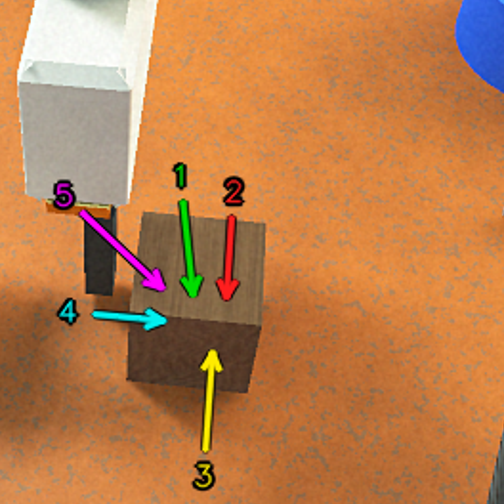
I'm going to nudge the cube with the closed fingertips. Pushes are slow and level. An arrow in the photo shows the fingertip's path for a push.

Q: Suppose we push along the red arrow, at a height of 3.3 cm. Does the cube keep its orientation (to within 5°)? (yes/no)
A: no
